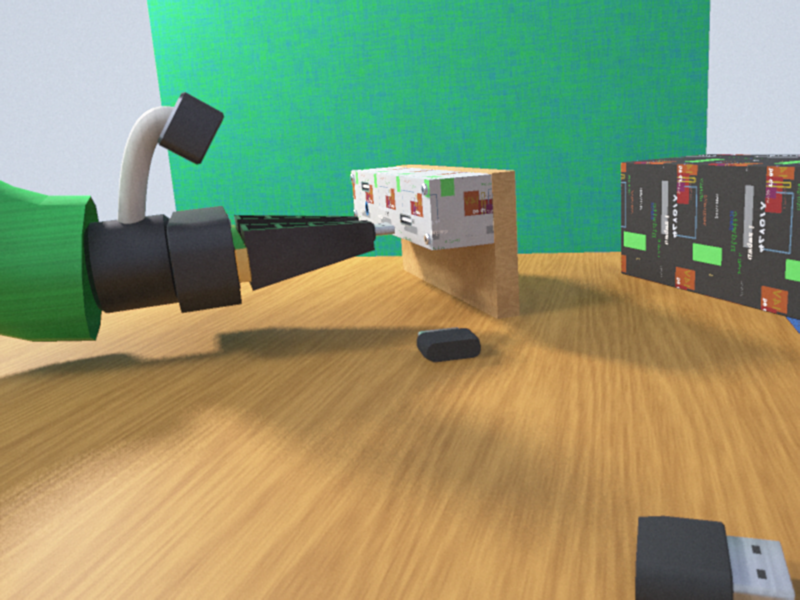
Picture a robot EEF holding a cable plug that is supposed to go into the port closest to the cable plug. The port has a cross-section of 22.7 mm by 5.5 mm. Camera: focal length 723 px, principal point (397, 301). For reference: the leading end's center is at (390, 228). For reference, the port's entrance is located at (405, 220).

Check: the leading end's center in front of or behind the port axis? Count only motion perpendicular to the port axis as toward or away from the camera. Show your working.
Leading end at (390, 228), port at (405, 220)
Gap along the axis ≈ 11.9 mm
Pushed straight in, it lands at (410, 226)
Its miss has a component of 3.8 px toward the viewer
Scale that way ≈ 0.49 px/mm
Offset = 3.8 / 0.49 = 7.8 mm
=> in front

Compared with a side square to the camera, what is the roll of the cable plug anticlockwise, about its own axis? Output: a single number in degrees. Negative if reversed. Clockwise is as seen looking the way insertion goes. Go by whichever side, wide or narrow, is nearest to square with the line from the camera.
-7

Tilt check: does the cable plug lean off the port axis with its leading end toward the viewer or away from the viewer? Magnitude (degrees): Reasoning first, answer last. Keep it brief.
If it were straight, the cable plug would be seen about 74° from end-on
It's seen about 78° from end-on
Its back end leans 78 - 74 = 4° away from the viewer, so its leading end points toward the viewer
=> 4° toward

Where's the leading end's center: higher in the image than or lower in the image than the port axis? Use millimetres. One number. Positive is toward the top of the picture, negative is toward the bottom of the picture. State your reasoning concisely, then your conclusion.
Leading end at (390, 228), port at (405, 220)
Gap along the axis ≈ 11.9 mm
Pushed straight in, it lands at (410, 226)
Its miss has a component of 6.5 px toward the bottom of the picture
Scale that way ≈ 1.68 px/mm
Offset = 6.5 / 1.68 = 3.9 mm
=> -3.9

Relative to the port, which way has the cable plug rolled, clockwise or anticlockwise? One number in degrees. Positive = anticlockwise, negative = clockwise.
0
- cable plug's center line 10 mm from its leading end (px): (374, 229)
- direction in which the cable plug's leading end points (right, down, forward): [0.97, -0.11, 0.21]
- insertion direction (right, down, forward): [0.96, -0.13, 0.26]
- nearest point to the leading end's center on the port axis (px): (386, 221)
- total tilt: 3°
